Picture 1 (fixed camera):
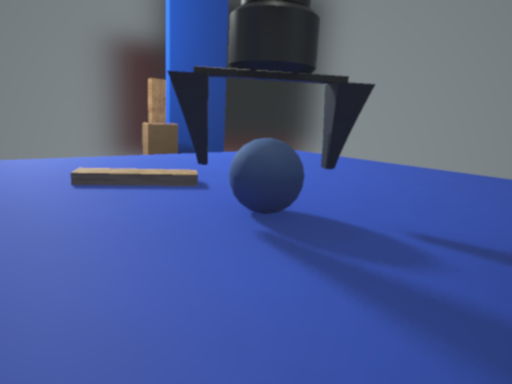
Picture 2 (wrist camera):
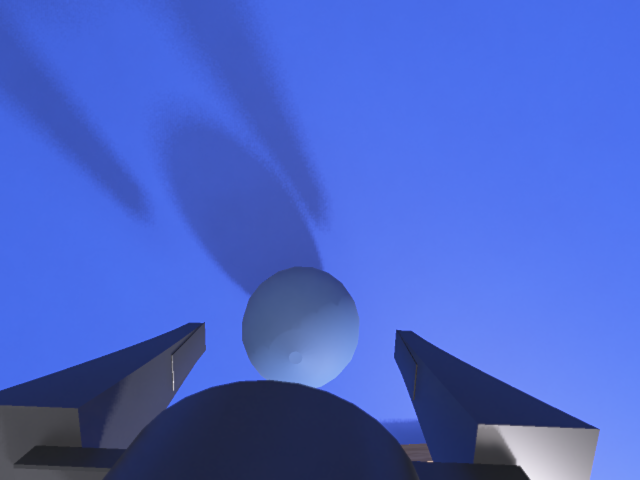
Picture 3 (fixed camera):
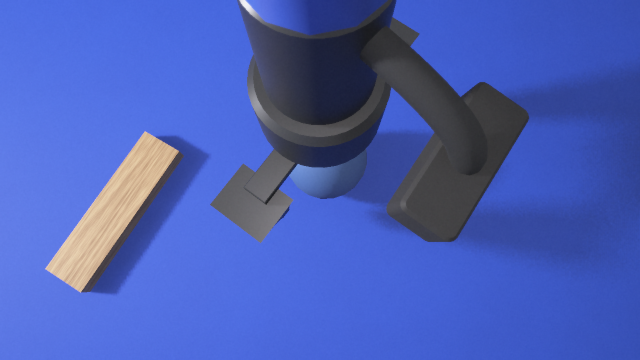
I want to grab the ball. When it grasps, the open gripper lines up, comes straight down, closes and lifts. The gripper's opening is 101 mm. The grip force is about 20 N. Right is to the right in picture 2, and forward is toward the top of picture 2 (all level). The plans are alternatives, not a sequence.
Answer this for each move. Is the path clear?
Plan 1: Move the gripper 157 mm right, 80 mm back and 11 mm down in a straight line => No.
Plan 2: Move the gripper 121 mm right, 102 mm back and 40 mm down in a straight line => No.
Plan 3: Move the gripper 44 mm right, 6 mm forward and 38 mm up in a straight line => Yes.
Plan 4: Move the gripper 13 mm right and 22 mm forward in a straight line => Yes.
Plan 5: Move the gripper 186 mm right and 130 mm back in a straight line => No.
